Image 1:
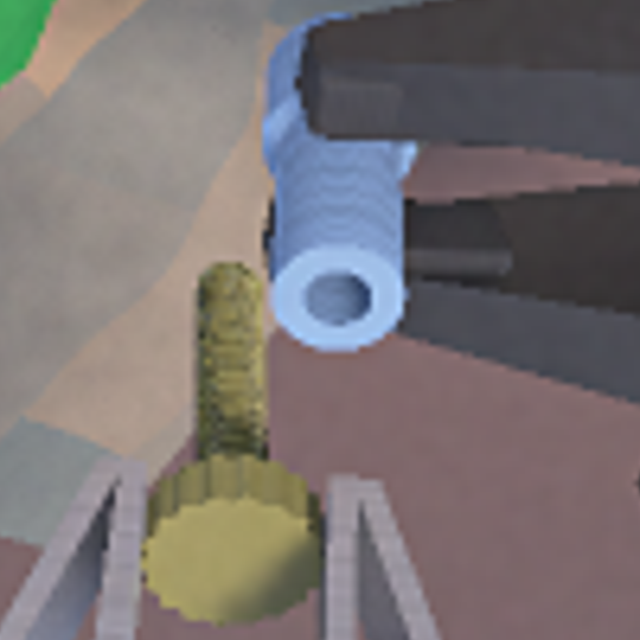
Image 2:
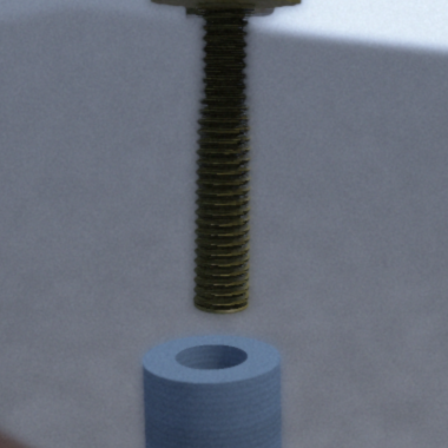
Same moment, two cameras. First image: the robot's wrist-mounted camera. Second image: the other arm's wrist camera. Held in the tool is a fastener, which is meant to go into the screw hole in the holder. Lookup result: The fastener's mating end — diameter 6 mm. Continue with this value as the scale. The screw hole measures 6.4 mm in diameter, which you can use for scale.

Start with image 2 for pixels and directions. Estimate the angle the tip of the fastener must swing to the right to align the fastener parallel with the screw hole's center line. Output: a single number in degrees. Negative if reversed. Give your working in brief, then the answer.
Tip at [221, 306]
20 mm back along its center line: [224, 107]
If it were straight, that would be at [216, 106]
The difference has a component of 7.4 px to the right
At about 10.28 px/mm, that's 7.4 / 10.28 = 0.7 mm
Its tail end leans asin(0.7 / 20) = 2° that way, so its tip points to the left
Final answer: 2
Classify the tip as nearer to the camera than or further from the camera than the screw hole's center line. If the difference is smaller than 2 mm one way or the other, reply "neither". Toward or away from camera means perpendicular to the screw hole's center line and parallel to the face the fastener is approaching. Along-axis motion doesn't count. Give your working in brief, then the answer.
Image 2: tip at [221, 306], screw hole at [211, 356]
Image 1: tip at [229, 285], screw hole at [337, 298]
Let g be the gap along the axis, d the offset away from image 2's camera, and s the offset to the right in image 2
s ≈ 1.0 mm
In image 2 it looks 4.9 mm out along the axis: 0.94 g + 0.34 d = 4.9
In image 1 it looks -9.7 mm across the axis (right is positive): -0.98 d + 0.18 s = -9.7
Solving: g = 1.6 mm, d = 10.1 mm
Final answer: Further
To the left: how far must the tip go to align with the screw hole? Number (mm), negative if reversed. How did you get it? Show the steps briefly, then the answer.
Tip at [221, 306], screw hole at [211, 356]
Gap along the axis ≈ 1.6 mm
Pushed straight in, it lands at [221, 321]
Its miss has a component of 10.8 px to the right
Scale that way ≈ 10.6 px/mm
Offset = 10.8 / 10.6 = 1.0 mm
Final answer: 1.0
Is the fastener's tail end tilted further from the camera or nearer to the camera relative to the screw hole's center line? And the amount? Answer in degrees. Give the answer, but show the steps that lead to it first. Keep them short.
If it were straight, the fastener would be seen about 74° from end-on
It's seen about 71° from end-on
Its tail end leans 74 - 71 = 3° nearer to the camera, so its tip points further from the camera
Final answer: Nearer, 3°
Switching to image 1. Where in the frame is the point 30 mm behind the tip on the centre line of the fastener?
[232, 523]
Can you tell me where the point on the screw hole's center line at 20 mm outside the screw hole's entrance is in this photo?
[337, 453]
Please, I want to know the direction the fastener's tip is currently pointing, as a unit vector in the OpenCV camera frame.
[-0.02, -0.73, 0.68]
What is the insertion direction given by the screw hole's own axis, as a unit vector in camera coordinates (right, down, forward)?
[0.03, -0.75, 0.66]
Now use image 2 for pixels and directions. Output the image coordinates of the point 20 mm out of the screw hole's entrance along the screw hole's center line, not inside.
[205, 128]
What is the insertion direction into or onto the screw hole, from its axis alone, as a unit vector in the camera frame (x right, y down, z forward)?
[0.02, 0.99, 0.11]
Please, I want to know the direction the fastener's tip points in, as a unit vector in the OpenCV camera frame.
[-0.01, 0.99, 0.16]
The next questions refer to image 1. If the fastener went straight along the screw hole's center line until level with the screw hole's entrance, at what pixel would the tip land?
[230, 274]
